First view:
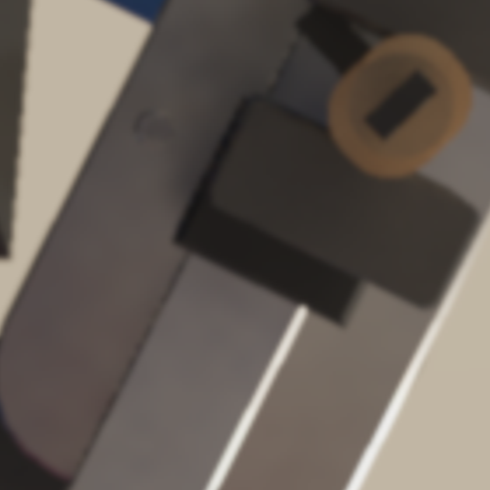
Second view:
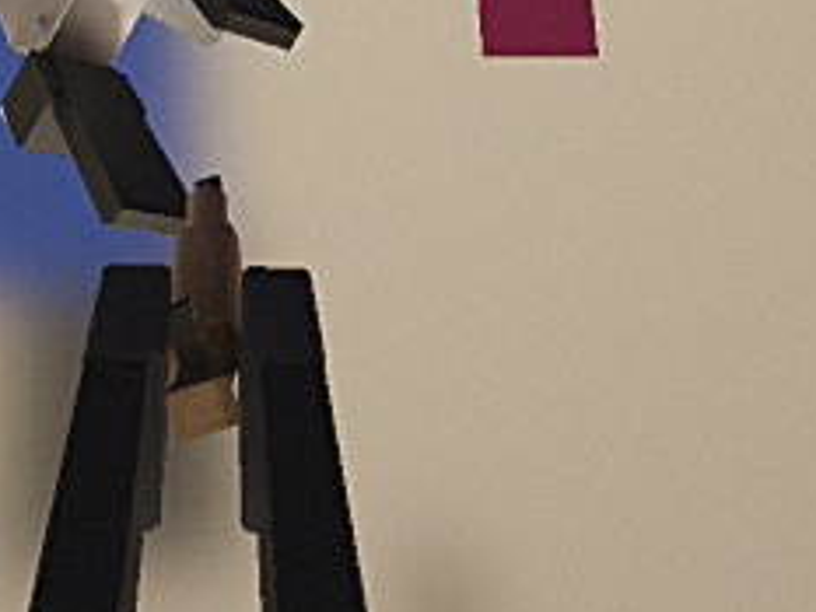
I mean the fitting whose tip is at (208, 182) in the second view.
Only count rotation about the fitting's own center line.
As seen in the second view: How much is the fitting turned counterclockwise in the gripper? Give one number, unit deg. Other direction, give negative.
20
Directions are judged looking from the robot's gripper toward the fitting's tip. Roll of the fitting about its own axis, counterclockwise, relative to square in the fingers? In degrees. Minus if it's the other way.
20
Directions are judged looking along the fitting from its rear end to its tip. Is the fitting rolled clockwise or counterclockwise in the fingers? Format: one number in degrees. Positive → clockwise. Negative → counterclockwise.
-20
